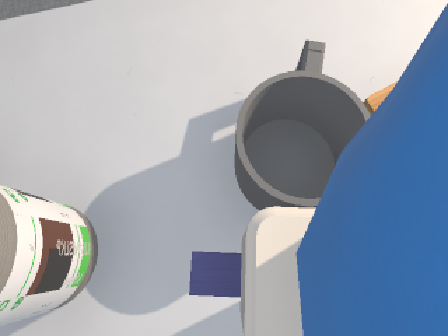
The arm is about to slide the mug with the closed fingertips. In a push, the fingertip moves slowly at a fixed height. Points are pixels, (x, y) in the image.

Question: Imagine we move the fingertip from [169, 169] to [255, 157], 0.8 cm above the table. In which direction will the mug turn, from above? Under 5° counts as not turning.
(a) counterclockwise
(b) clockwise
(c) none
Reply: c
